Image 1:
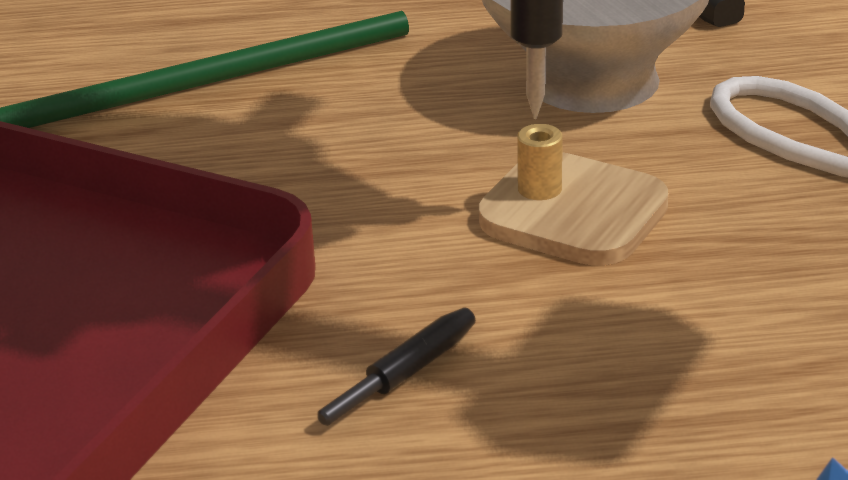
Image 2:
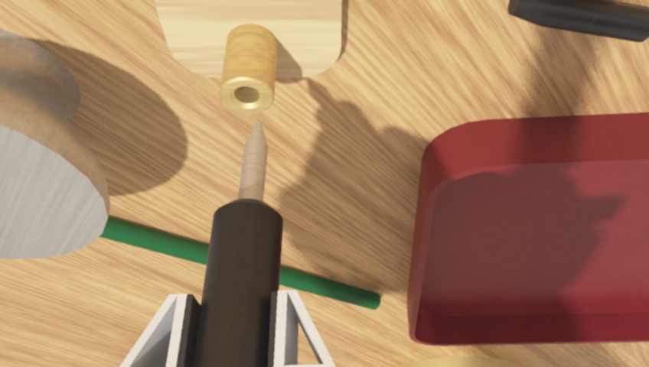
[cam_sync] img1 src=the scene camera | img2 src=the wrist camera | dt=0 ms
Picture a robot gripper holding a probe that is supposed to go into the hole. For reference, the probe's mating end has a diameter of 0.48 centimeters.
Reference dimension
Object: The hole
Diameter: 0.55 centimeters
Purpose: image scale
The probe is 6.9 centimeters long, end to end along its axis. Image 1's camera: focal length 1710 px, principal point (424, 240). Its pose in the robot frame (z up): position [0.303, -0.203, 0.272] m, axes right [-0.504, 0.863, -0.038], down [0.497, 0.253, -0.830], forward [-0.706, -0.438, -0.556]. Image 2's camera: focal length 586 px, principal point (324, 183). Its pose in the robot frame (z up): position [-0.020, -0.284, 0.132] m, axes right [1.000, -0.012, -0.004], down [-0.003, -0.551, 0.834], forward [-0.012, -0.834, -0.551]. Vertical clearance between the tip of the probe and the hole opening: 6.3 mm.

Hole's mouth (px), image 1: (539, 134)
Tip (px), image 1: (535, 118)
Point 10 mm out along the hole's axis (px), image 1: (539, 100)
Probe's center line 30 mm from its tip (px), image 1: (536, 11)
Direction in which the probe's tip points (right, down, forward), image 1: [0.02, 0.83, 0.55]
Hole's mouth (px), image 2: (246, 97)
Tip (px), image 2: (258, 119)
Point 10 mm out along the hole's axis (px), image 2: (243, 134)
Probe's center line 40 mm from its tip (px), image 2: (240, 300)
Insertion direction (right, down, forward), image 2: [0.00, -0.83, 0.55]
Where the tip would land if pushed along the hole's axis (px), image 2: (260, 97)
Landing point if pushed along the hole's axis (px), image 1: (535, 139)
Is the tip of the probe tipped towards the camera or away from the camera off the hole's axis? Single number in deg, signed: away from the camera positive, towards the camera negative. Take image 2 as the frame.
+0.5
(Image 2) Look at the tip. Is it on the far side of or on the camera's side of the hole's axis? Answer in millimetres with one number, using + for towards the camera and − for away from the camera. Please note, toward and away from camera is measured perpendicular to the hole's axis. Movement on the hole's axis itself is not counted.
+0.7
